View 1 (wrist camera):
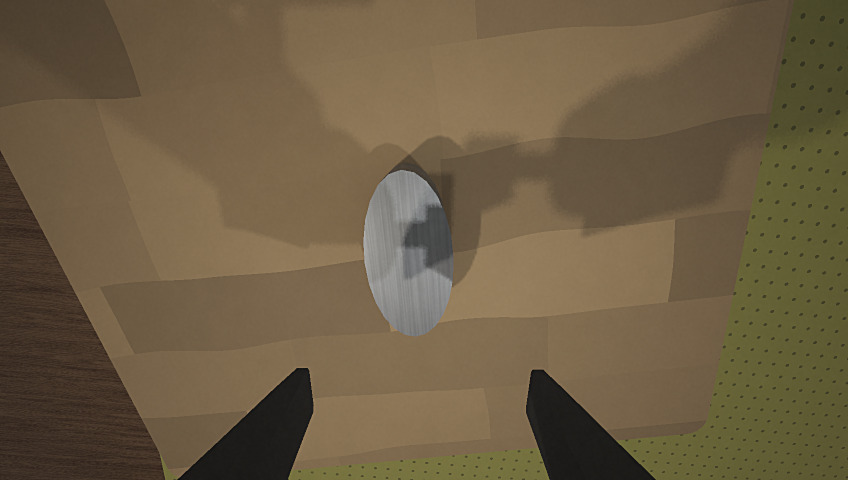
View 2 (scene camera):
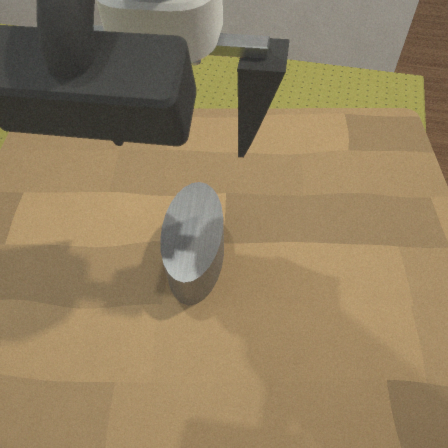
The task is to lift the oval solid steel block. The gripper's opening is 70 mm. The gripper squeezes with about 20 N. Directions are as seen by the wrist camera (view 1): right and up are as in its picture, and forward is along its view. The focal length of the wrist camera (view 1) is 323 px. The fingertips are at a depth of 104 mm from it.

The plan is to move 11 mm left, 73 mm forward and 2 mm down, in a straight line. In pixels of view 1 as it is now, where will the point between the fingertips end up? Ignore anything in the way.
[400, 331]

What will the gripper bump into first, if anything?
Nothing
